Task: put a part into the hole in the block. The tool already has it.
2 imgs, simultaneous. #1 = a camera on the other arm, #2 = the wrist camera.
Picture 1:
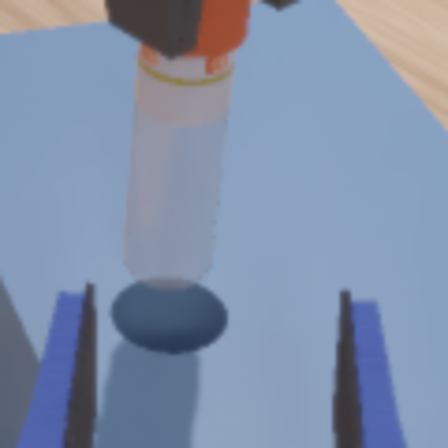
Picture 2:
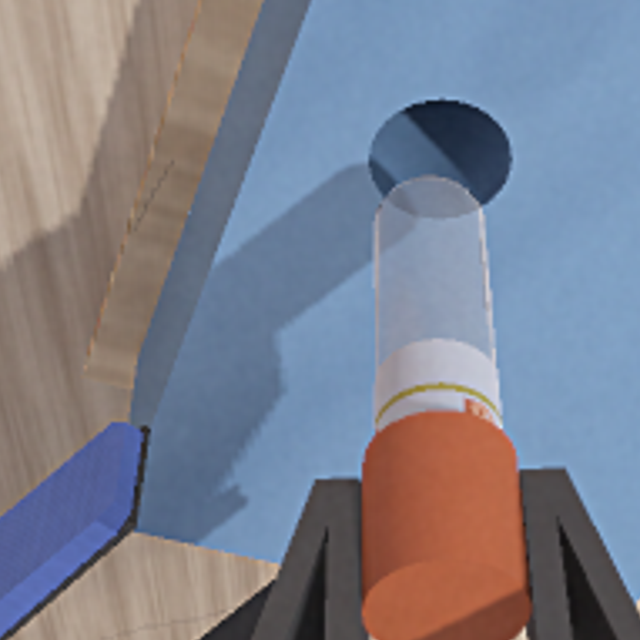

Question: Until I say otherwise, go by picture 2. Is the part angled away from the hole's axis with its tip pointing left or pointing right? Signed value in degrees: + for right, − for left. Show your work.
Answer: Tip at (428, 216)
30 mm back along its center line: (441, 493)
If it were straight, that would be at (442, 494)
The difference has a component of 1.1 px left
At about 14.86 px/mm, that's 1.1 / 14.86 = 0.1 mm
Its back end leans asin(0.1 / 30) = 0° that way
So: 0
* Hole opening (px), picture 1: (169, 314)
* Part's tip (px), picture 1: (167, 264)
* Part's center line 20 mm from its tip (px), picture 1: (182, 95)
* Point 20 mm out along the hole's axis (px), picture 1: (185, 154)
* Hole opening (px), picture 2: (440, 161)
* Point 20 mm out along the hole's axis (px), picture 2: (450, 320)
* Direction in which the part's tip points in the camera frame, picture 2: [-0.05, -0.75, 0.66]
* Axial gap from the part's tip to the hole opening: 7.2 mm
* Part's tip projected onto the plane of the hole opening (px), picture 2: (426, 163)
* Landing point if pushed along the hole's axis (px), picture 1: (162, 320)
